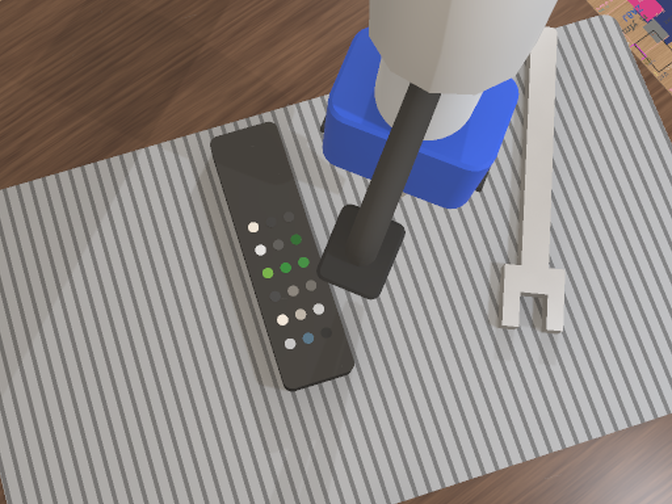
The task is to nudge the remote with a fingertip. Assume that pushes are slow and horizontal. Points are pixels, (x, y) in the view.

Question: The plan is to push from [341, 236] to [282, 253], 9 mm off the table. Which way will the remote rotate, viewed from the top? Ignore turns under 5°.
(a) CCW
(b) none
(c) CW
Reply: b
